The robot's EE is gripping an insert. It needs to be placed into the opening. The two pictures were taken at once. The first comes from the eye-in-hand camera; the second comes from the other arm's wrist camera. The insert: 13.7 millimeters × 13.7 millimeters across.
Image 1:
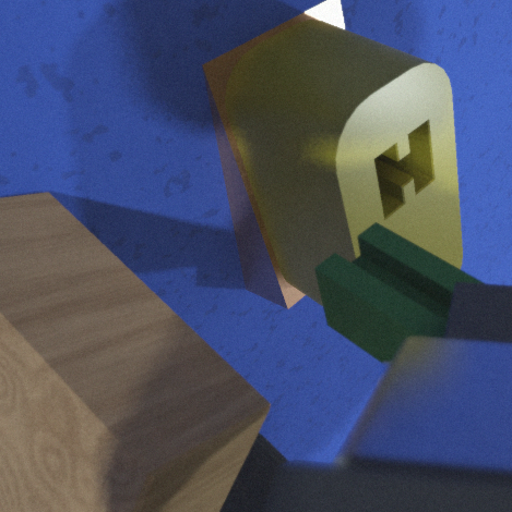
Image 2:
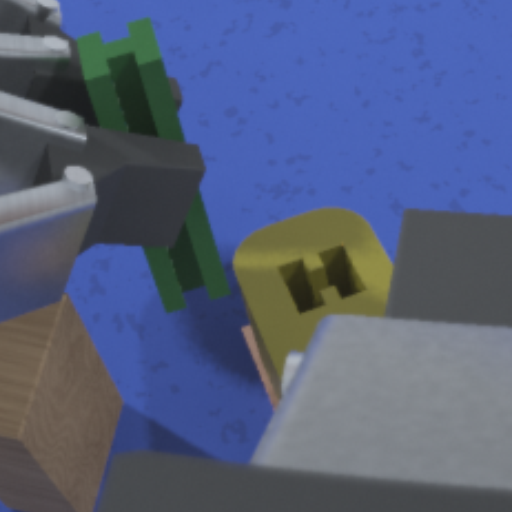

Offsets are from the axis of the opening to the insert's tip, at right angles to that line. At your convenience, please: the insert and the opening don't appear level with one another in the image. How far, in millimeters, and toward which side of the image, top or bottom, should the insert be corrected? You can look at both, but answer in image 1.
Toward the top, 21 mm

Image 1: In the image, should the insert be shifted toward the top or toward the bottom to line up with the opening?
Toward the top

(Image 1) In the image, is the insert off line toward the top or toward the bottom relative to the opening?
Toward the bottom

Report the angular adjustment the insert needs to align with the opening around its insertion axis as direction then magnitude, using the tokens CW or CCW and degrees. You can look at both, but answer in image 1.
CCW 3

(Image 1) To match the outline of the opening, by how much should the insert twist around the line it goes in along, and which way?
Anticlockwise, 3°.

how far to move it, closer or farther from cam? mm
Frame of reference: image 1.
farther, 15 mm

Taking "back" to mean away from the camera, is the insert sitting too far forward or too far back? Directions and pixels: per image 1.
too far forward

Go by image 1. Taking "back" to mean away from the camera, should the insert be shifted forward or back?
back
